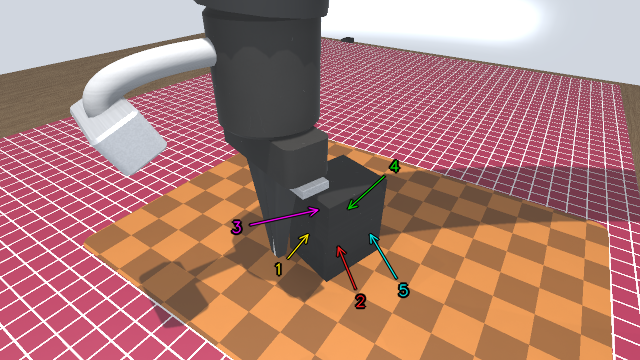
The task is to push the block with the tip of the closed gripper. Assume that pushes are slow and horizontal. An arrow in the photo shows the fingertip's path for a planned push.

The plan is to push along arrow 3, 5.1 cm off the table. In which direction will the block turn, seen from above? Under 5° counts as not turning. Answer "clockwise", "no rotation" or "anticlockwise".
no rotation
